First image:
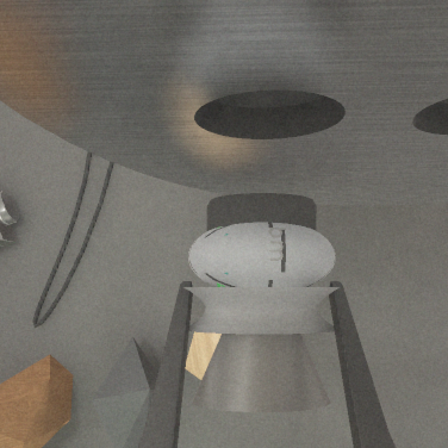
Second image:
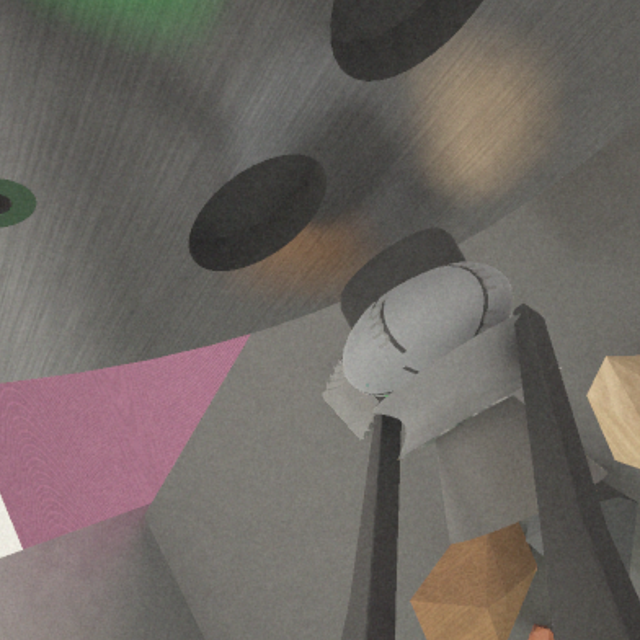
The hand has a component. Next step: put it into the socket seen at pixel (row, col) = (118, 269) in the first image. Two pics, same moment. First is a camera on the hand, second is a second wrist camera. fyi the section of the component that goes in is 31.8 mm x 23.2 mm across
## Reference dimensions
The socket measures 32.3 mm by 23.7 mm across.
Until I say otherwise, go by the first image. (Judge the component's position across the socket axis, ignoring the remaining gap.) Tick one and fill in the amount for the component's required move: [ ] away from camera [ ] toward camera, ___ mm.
Toward camera, 29.3 mm
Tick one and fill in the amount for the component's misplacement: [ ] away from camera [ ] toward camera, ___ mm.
Away from camera, 29.3 mm
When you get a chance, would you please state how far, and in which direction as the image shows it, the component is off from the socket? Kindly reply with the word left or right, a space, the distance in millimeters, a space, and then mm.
left 2.3 mm
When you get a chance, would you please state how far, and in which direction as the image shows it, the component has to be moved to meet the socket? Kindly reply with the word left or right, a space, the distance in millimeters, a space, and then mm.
right 2.3 mm
